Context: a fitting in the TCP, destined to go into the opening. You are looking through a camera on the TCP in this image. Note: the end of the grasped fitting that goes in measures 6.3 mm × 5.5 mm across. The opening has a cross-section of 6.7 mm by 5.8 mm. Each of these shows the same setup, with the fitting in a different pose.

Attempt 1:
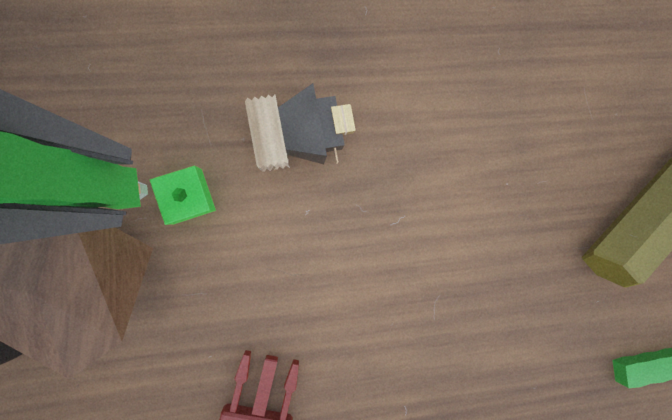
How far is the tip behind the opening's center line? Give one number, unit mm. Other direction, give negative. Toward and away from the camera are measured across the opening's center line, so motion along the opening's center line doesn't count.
+2.1

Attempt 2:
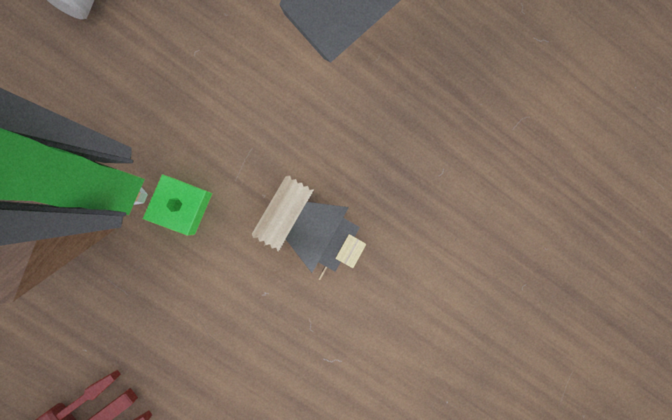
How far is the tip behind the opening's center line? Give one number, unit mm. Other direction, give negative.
+1.1

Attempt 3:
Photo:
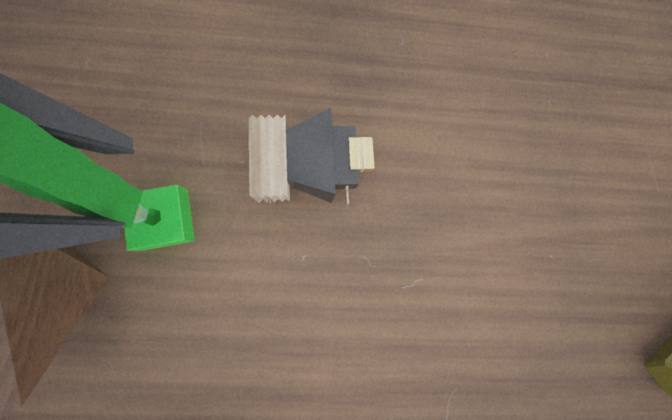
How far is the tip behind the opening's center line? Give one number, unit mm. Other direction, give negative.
+1.5

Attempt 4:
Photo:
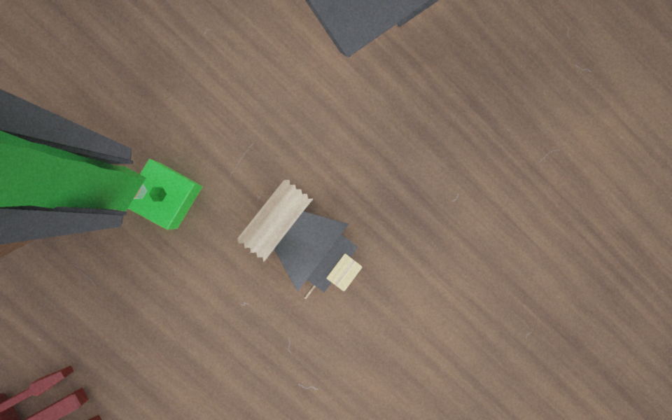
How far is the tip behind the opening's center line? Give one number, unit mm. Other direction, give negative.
-0.1

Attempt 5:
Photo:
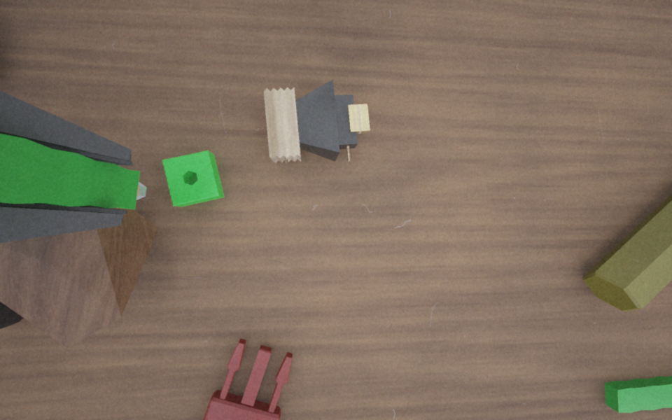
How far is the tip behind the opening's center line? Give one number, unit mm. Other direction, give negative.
+4.7

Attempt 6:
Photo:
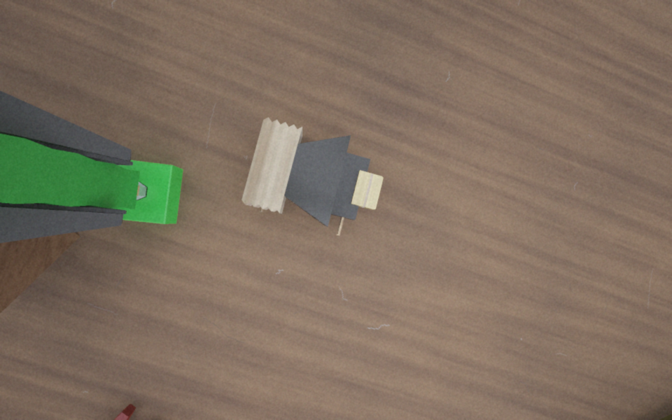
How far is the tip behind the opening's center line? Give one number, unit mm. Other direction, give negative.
0.0

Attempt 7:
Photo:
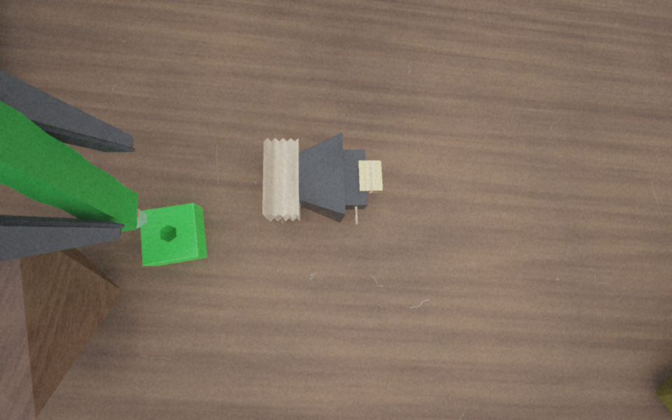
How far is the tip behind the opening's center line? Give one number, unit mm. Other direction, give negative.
+6.0

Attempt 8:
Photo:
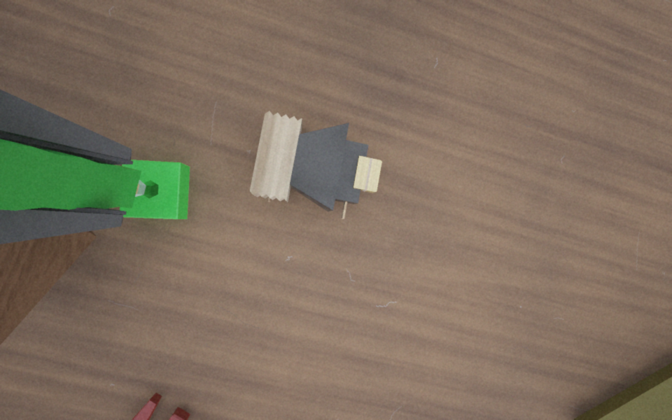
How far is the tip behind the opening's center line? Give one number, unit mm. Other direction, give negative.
+1.8
